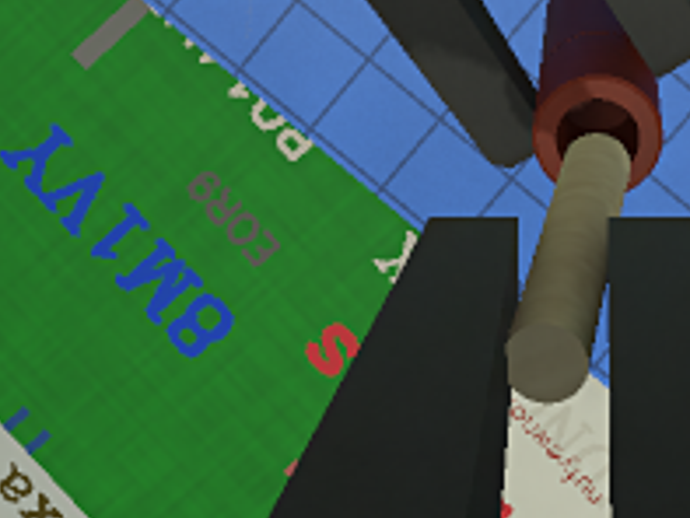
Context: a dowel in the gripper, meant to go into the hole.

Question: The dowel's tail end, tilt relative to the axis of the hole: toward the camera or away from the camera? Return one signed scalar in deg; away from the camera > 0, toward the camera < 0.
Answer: 0.7
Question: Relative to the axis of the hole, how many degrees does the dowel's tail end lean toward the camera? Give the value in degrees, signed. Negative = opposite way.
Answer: -0.7
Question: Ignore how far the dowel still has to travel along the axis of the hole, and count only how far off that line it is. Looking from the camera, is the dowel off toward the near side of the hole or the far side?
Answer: Near side
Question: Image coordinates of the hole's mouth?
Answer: (597, 138)
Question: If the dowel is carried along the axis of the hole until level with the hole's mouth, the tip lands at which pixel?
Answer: (597, 124)
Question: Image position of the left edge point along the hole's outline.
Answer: (555, 138)
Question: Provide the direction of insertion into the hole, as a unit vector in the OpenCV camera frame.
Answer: [0.00, -0.22, 0.98]
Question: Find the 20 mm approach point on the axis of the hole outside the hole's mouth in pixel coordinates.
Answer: (597, 225)
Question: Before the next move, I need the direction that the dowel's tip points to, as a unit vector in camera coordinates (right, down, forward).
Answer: [0.10, -0.23, 0.97]
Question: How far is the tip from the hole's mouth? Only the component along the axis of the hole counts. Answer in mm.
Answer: 10.3 mm
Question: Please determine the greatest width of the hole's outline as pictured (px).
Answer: 84
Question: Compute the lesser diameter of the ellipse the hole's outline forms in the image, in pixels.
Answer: 79
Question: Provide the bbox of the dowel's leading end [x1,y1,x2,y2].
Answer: [564, 133, 630, 196]
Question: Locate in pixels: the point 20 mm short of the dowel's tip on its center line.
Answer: (570, 265)
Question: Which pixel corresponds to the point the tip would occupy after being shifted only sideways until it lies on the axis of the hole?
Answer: (597, 180)
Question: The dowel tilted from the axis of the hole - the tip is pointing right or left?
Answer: Right
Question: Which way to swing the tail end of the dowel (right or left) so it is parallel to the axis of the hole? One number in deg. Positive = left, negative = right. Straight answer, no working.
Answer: -5.4
